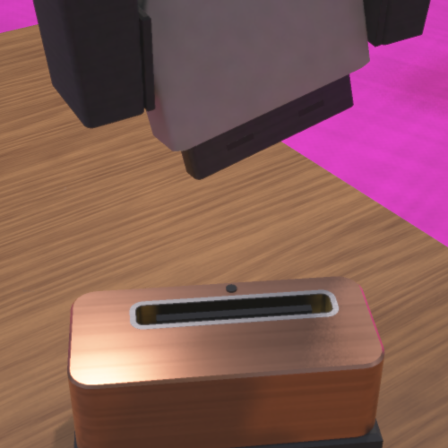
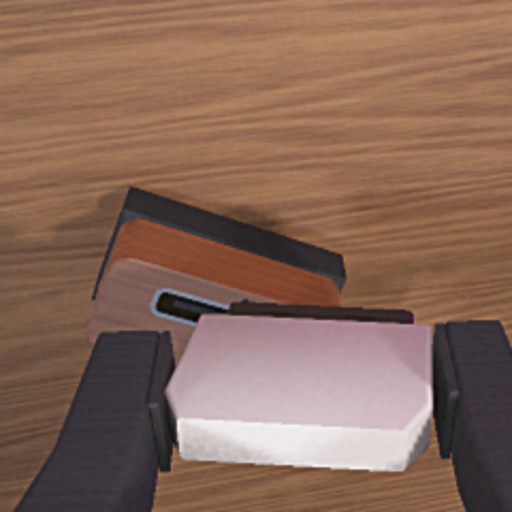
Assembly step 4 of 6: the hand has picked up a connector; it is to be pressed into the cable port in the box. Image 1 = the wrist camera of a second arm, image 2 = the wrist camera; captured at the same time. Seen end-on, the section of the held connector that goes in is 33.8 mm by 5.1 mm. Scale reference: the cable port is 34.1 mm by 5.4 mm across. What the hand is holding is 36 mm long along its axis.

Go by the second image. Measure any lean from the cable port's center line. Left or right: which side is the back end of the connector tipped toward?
Left
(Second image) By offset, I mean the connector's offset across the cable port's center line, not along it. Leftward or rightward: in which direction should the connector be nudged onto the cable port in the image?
Leftward
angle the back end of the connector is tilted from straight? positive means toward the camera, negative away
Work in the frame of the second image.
+5°
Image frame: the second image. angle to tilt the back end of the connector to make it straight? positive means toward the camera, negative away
-5°
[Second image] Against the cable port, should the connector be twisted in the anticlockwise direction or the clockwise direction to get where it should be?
clockwise
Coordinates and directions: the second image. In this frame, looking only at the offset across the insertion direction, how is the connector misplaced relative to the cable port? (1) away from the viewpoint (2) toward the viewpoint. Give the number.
2
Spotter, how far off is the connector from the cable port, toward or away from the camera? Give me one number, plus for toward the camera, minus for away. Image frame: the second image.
+16.0 mm
